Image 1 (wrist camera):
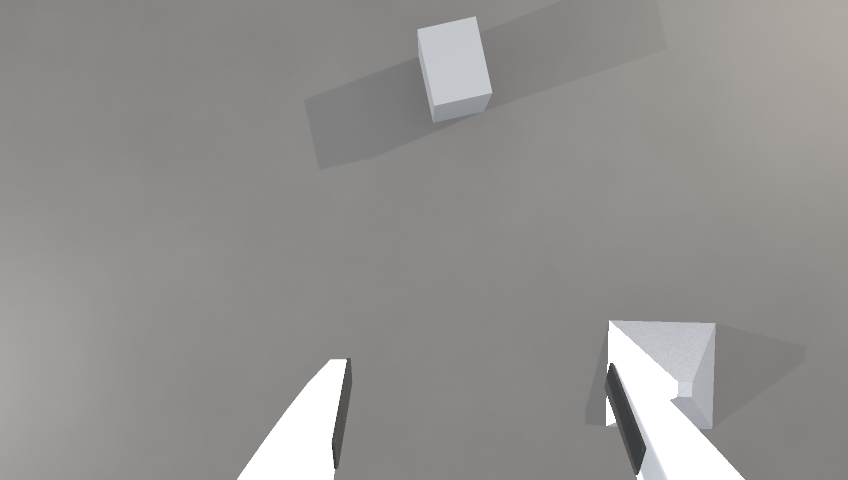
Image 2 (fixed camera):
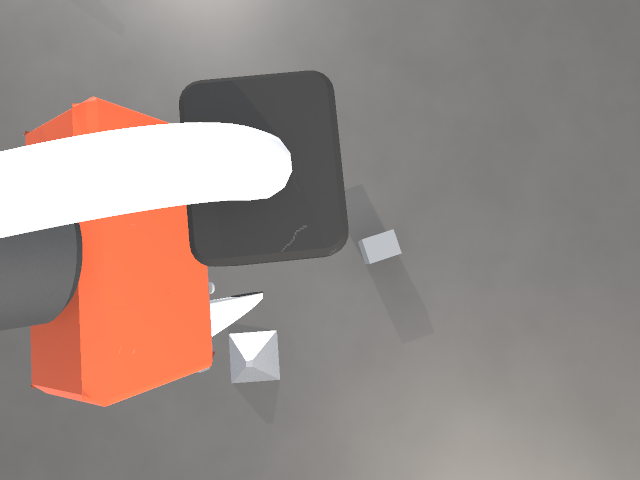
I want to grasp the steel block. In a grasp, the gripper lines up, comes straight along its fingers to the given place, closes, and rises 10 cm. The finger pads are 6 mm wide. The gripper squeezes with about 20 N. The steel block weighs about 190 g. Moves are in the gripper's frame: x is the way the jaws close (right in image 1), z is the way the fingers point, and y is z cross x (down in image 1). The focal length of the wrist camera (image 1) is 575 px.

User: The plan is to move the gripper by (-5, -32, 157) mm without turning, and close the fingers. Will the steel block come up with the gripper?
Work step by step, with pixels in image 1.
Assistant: Open fingertips: (384, 25) and (504, 27)
Their height above the table: 31 mm
Way in: clear.
The fingers overlap it by 5 mm from their tips.
Width at the pads: 23 mm
Once gripped, the pads press on it about 10° from head-on.
Weight: about 190 g
Center of mass: (452, 73)
The pads can hold that.
Answer: Yes

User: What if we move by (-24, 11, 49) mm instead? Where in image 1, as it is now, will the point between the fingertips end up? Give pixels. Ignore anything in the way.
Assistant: (373, 270)

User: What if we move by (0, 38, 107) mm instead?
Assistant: (453, 246)

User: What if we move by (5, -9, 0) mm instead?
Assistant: (509, 336)
